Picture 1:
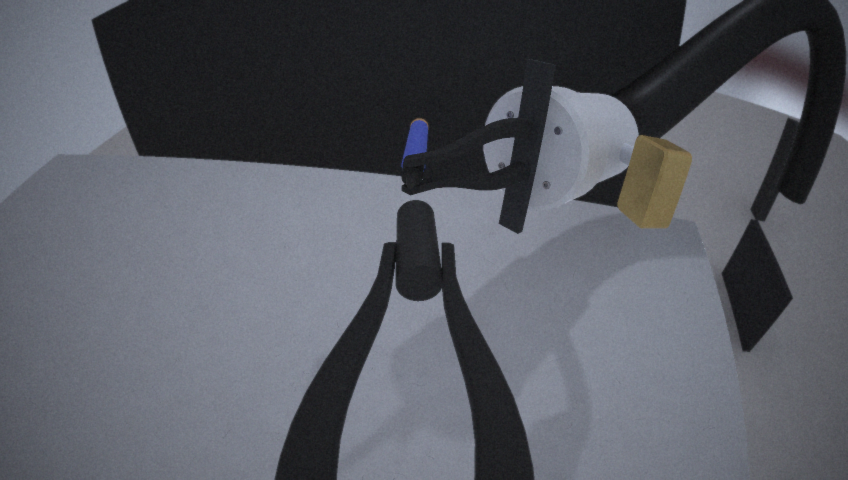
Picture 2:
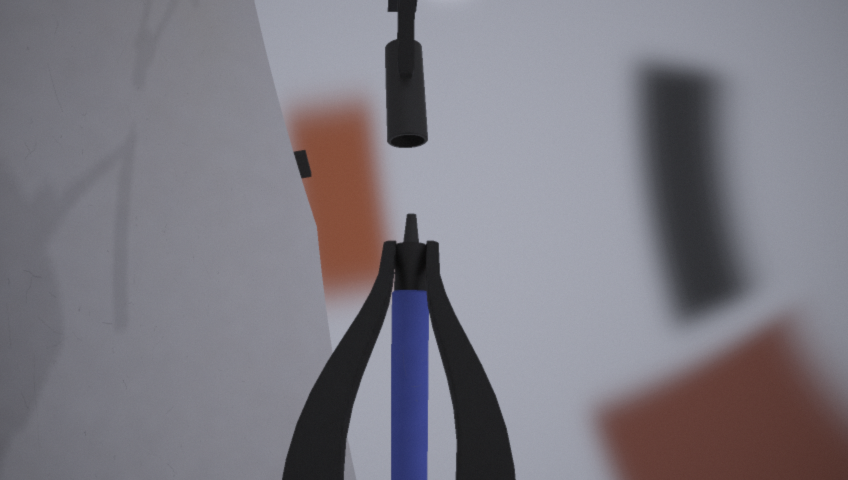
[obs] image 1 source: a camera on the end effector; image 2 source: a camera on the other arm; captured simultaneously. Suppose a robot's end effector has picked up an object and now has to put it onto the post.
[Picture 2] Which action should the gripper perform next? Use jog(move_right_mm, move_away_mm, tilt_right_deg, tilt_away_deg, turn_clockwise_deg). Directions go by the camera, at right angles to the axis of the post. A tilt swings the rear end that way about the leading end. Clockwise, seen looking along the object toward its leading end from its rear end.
jog(1.7, 3.2, 4, 4, 0)
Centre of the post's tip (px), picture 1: (410, 185)
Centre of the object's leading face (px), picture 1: (415, 215)
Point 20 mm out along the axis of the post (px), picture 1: (407, 206)
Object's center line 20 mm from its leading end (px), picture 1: (417, 248)
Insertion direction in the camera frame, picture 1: [0.03, -0.51, 0.86]
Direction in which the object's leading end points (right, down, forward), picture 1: [-0.05, -0.57, 0.82]
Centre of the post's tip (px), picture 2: (411, 214)
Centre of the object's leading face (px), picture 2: (407, 141)
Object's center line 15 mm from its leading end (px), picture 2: (405, 100)
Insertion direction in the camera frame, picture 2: [-0.01, 0.98, -0.20]
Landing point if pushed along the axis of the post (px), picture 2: (406, 211)
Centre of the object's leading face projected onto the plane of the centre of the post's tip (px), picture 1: (418, 189)
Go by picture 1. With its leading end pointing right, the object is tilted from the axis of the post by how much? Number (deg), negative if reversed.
-4.6
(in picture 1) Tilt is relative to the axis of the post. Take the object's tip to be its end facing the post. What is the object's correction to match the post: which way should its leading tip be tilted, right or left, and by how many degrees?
Right, 4.6 degrees
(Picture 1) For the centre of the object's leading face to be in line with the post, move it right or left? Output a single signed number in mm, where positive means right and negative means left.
-3
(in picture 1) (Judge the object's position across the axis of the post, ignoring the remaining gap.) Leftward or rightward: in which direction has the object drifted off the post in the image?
Rightward
